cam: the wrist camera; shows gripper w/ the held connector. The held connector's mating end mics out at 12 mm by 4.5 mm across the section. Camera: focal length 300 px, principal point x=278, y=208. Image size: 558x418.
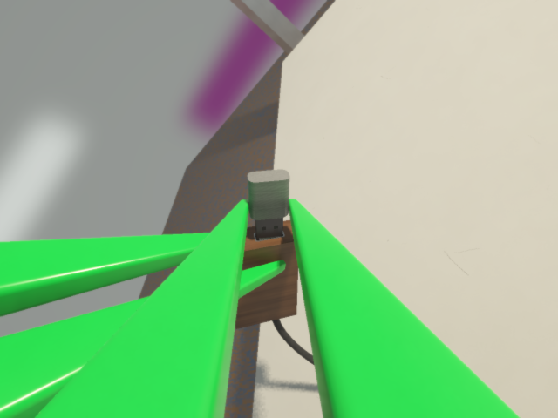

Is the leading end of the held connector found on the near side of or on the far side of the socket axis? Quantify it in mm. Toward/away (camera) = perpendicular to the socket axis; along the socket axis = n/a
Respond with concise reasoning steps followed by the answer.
Tip at x=269, y=234, socket at x=269, y=234
Gap along the axis ≈ 0.4 mm
Pushed straight in, it lands at x=269, y=234
Its miss has a component of 0.0 px to the far side
Scale that way ≈ 1.54 px/mm
Offset = 0.0 / 1.54 = 0.0 mm
Final answer: 0.0 mm

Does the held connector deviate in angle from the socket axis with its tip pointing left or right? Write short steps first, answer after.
Tip at x=269, y=234
30 mm back along its center line: x=268, y=177
If it were straight, that would be at x=266, y=178
The difference has a component of 2.6 px right
At about 2.56 px/mm, that's 2.6 / 2.56 = 1.0 mm
Its tail end leans asin(1.0 / 30) = 2° that way, so its tip points left
Final answer: Left

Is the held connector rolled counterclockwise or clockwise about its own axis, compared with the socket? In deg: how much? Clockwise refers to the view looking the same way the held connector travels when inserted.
Clockwise, 4°

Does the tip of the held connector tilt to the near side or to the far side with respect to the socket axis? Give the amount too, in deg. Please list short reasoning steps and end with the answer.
If it were straight, the held connector would be seen about 46° from end-on
It's seen about 48° from end-on
Its tail end leans 48 - 46 = 2° to the far side, so its tip points to the near side
Final answer: Near side, 2°

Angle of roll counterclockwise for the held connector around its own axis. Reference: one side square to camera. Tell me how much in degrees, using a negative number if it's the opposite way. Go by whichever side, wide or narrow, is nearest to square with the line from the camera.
8
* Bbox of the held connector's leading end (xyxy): [255, 229, 283, 239]
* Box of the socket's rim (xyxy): [254, 228, 283, 241]
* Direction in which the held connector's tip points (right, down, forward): [-0.01, 0.79, 0.61]
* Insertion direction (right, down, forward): [0.02, 0.77, 0.63]
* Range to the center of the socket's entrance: 13.7 cm
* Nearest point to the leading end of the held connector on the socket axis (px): x=269, y=234
